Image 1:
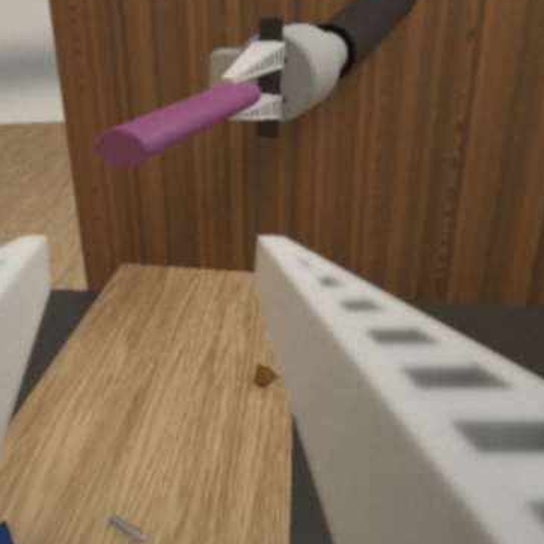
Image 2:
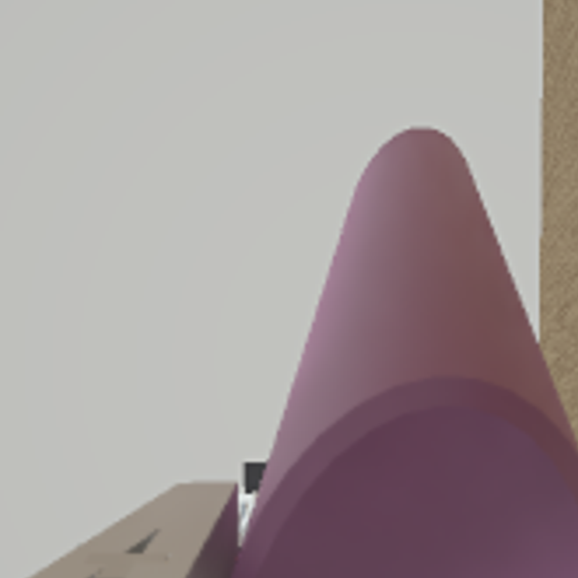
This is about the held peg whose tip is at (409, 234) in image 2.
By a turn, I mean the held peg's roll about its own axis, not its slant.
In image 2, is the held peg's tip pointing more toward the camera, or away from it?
away
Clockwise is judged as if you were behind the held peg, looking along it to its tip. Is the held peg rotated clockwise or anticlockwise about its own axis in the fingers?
clockwise
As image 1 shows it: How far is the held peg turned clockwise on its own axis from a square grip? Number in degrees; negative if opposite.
-9.9
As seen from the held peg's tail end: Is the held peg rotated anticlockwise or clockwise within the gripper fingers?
clockwise
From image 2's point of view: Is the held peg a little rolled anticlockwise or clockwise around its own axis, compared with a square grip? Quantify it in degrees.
clockwise, 9.9°
